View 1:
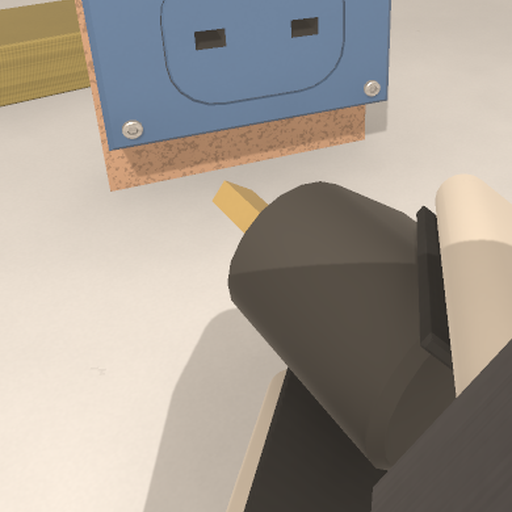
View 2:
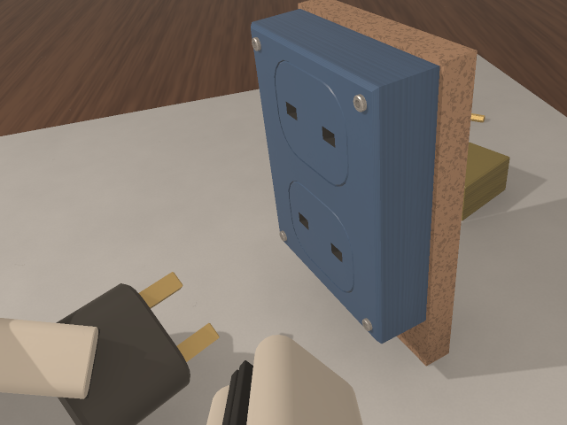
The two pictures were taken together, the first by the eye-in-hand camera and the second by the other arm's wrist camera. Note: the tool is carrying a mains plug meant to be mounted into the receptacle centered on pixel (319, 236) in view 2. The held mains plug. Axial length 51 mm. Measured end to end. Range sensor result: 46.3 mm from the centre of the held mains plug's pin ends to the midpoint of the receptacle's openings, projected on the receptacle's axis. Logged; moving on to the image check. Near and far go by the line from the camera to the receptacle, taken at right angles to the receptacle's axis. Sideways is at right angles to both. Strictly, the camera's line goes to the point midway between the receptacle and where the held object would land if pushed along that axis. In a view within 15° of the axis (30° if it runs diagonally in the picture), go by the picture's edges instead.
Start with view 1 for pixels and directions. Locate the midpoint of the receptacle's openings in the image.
[259, 33]
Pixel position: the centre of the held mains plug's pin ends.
[276, 209]
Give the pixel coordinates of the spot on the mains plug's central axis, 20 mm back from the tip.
[342, 268]
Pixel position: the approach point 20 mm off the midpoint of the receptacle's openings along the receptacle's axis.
[284, 67]
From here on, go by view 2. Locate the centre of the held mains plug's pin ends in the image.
[195, 305]
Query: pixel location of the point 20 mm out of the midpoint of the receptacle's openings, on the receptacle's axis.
[269, 258]
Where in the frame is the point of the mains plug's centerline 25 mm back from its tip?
[134, 346]
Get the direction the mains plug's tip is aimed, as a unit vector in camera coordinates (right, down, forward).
[0.72, -0.47, 0.52]
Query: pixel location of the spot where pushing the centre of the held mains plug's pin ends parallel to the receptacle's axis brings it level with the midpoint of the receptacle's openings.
[308, 254]
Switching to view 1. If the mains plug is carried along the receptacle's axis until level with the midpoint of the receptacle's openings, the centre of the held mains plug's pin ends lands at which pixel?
[220, 99]
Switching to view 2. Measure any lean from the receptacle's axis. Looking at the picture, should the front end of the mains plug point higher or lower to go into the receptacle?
lower
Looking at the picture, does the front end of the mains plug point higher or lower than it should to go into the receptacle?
higher
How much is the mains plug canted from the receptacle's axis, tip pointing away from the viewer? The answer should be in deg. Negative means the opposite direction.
11
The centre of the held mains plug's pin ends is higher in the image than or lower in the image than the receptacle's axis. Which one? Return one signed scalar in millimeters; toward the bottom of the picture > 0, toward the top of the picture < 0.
4
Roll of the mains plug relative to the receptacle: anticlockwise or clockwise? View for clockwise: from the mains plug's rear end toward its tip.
clockwise
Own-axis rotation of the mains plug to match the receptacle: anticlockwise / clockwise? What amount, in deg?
40° anticlockwise
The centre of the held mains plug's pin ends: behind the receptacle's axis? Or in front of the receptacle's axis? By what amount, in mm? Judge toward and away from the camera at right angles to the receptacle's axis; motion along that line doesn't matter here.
18 mm behind
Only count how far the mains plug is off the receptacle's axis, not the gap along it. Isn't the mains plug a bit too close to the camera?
No
